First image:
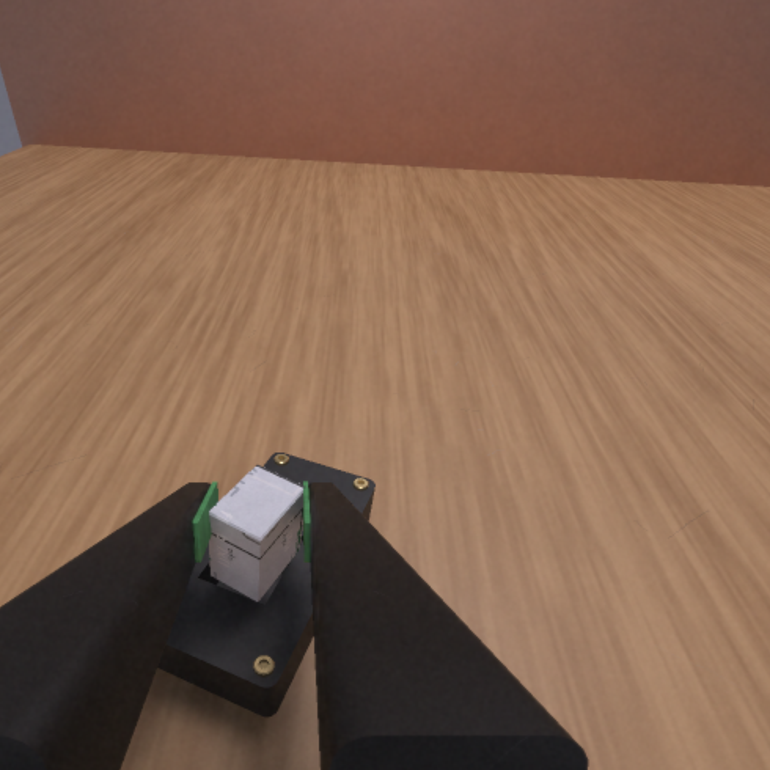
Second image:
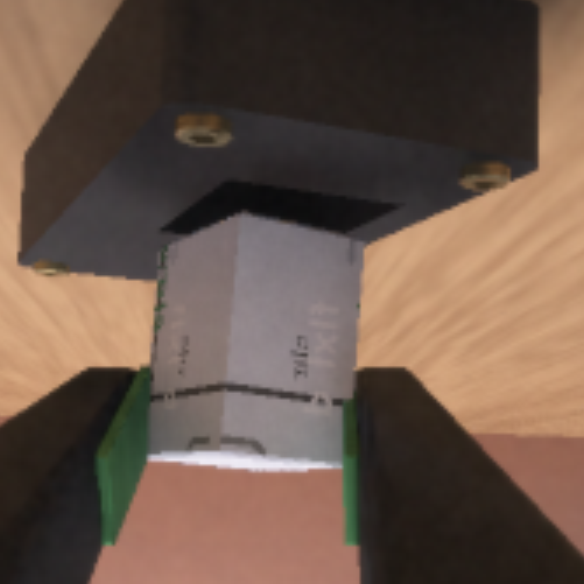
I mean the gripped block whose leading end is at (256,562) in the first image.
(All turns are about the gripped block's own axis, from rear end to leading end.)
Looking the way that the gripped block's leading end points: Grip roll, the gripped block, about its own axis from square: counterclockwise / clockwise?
Clockwise

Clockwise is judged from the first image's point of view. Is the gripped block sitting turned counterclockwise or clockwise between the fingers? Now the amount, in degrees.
31 degrees clockwise

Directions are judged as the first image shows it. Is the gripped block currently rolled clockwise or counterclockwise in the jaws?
Clockwise

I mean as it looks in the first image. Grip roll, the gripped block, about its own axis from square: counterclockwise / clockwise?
Clockwise
